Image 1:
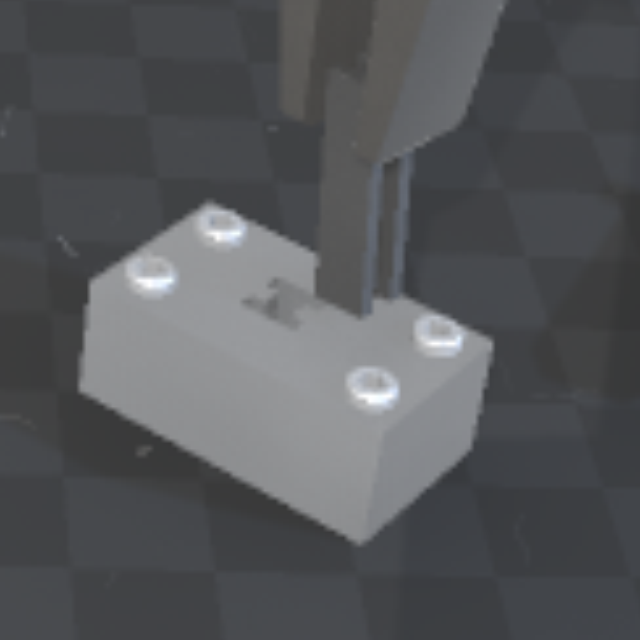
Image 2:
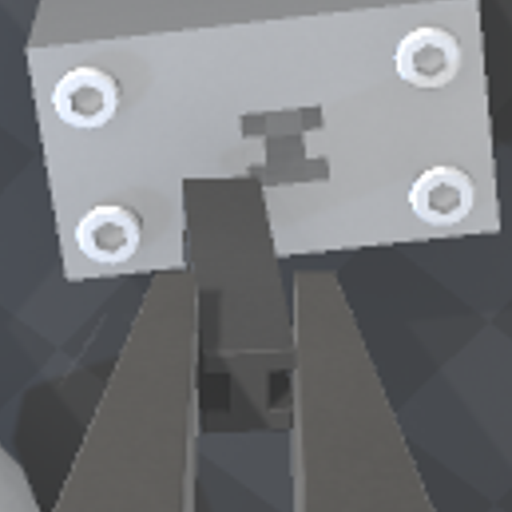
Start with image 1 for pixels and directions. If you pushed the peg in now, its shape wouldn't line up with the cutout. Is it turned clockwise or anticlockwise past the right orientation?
It's turned clockwise past it.
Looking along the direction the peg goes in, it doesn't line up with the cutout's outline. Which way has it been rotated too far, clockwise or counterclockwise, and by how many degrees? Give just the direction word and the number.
clockwise 7.6
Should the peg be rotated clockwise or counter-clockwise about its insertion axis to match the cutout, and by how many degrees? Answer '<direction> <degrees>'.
counter-clockwise 7.6
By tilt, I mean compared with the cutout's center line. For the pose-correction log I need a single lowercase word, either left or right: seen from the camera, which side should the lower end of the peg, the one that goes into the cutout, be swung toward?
left
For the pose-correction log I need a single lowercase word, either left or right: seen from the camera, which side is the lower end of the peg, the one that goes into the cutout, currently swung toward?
right
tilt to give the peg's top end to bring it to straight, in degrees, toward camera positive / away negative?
+2.2°
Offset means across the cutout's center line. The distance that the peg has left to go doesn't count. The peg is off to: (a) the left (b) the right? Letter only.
b
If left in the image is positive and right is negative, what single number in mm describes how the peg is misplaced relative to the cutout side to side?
-9.1 mm
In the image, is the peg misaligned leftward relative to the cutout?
No
